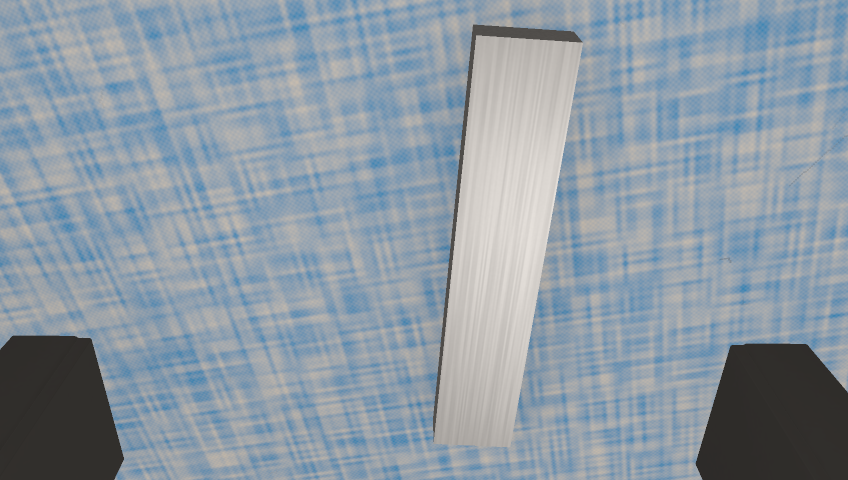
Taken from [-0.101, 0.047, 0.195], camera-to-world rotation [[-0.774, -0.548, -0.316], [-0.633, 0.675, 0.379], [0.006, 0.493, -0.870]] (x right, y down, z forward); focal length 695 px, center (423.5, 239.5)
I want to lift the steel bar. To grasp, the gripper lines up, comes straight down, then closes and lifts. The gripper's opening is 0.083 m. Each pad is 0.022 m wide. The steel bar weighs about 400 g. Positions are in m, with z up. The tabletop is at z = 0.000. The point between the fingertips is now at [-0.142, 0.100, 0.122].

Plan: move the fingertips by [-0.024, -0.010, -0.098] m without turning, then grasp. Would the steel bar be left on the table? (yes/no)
yes

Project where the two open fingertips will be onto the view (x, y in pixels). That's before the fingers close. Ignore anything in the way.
[353, 164] and [665, 168]

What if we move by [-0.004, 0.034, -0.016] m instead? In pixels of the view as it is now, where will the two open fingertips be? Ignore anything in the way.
[80, 459] and [545, 463]

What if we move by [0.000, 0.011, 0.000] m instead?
[74, 445] and [651, 450]

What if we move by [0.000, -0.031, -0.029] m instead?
[271, 156] and [796, 164]

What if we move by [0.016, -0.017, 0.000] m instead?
[50, 255] and [732, 264]
